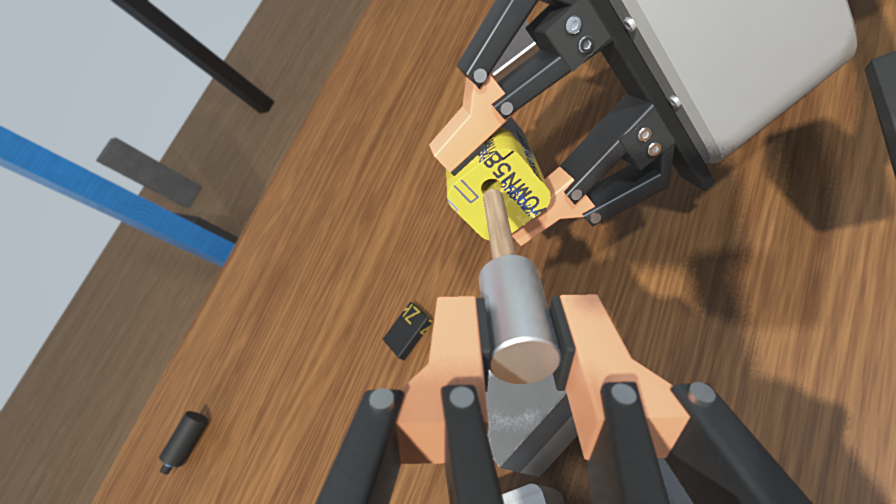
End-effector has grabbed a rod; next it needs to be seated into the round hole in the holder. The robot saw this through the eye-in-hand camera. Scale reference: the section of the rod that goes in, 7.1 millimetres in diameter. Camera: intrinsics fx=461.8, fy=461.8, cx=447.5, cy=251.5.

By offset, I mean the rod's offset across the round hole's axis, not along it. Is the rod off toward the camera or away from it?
toward
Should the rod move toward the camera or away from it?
away
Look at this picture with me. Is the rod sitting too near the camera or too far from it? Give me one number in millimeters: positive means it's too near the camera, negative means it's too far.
+3.7 mm
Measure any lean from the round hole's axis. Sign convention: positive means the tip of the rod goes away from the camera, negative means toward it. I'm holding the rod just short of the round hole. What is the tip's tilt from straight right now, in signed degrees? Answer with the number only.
-2
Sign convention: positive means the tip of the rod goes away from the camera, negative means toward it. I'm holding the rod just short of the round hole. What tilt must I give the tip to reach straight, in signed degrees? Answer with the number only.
2
